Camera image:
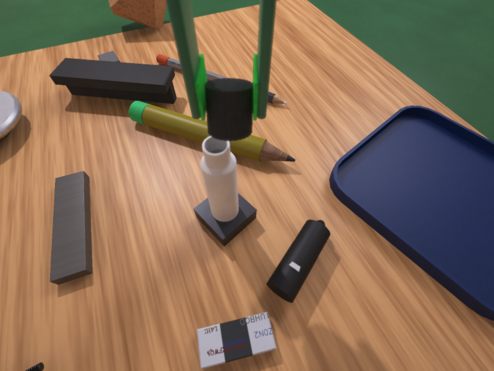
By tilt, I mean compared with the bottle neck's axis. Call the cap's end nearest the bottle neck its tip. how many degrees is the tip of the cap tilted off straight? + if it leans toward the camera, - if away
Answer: +21°
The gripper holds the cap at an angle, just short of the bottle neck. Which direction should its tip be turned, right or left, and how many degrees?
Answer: Right, 4 degrees
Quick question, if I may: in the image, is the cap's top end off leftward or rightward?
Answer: It is off 4° rightward.
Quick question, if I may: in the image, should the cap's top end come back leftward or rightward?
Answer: It should come back 4° leftward.
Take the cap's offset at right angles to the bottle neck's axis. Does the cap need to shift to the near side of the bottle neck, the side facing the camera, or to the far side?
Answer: far
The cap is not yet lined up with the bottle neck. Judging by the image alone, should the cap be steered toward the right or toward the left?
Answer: Toward the left
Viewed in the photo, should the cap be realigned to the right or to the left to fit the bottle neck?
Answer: Left
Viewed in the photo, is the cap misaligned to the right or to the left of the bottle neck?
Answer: Right
